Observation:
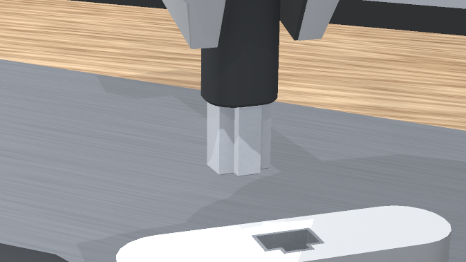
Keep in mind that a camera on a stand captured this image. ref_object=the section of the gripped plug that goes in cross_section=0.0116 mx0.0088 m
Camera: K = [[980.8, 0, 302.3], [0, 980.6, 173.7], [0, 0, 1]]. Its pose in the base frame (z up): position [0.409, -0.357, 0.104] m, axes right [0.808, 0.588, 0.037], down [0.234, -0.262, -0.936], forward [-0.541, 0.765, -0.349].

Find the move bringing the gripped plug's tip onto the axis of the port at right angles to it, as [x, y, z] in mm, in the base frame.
[10.3, 4.5, 0.0]
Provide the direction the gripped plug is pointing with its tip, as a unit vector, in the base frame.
[0.00, 0.00, -1.00]
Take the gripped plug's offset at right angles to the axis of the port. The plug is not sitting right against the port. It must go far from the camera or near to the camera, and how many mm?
Near to the camera, by 2.7 mm.
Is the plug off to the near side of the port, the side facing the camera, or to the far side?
far
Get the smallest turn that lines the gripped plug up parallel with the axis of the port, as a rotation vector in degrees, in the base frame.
[0, 0, 0]
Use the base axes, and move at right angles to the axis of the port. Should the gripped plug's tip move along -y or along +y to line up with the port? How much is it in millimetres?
4.5 mm +y
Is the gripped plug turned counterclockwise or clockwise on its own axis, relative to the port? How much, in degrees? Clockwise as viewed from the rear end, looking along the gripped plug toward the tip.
5 degrees counterclockwise
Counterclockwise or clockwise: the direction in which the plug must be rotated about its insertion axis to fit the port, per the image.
clockwise
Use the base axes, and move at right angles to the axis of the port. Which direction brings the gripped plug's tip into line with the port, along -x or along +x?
+x
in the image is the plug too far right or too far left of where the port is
too far left
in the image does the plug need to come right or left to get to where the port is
right
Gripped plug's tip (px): [238, 167]
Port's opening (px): [287, 239]
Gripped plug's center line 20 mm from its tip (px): [239, 74]
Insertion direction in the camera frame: [-0.04, 0.94, 0.35]
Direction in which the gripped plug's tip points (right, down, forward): [-0.04, 0.94, 0.35]
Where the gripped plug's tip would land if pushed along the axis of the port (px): [237, 233]
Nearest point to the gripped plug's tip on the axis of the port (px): [290, 172]
